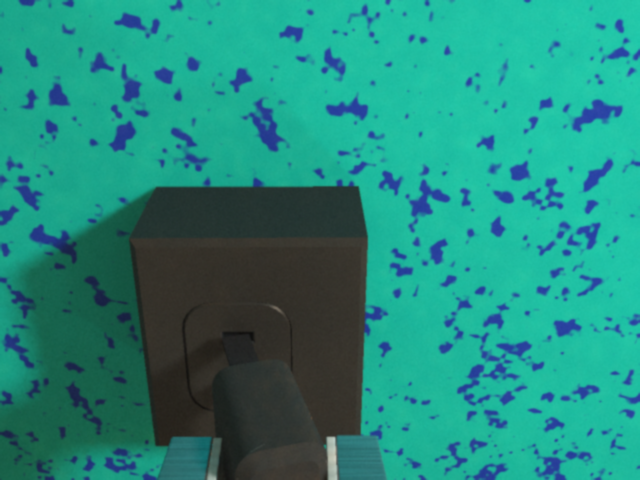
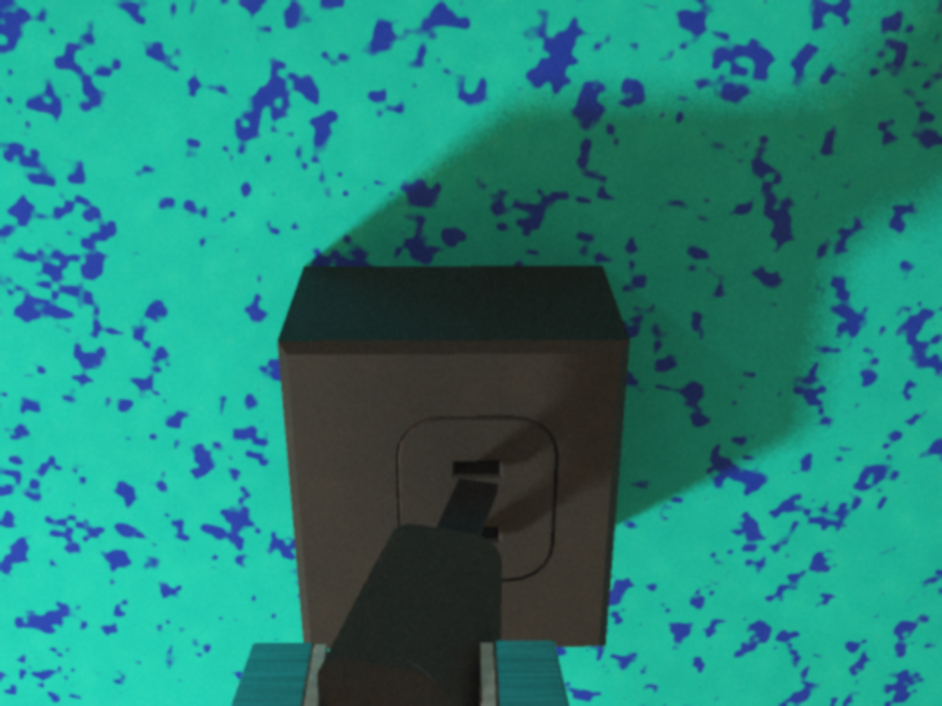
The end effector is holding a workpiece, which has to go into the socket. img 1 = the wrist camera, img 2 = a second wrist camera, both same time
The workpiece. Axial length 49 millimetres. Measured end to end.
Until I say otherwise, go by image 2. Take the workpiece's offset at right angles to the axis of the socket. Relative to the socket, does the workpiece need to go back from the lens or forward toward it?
Forward toward the lens, 1.2 mm.

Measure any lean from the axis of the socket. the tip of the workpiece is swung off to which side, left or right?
right

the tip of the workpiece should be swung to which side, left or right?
left

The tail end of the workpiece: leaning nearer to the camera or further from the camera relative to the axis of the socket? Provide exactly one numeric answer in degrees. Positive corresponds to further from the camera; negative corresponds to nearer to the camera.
+1

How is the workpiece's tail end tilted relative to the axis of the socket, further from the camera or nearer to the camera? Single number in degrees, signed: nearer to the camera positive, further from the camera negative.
-1
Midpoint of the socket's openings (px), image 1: (238, 359)
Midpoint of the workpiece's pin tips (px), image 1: (236, 360)
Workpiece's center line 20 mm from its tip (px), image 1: (253, 411)
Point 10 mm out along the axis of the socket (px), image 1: (234, 385)
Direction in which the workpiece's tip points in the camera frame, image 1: [-0.28, -0.39, 0.88]
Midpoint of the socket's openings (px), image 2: (477, 502)
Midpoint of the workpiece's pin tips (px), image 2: (478, 516)
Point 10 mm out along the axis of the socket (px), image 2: (478, 539)
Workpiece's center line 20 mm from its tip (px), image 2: (445, 598)
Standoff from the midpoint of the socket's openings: 0.21 cm
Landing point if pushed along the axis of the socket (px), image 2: (478, 508)
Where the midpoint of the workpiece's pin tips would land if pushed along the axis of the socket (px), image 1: (237, 355)

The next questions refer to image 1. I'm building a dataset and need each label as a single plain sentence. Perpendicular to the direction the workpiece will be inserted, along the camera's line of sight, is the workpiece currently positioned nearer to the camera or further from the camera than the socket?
It is positioned nearer to the camera.

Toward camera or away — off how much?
1.2 mm toward the camera.
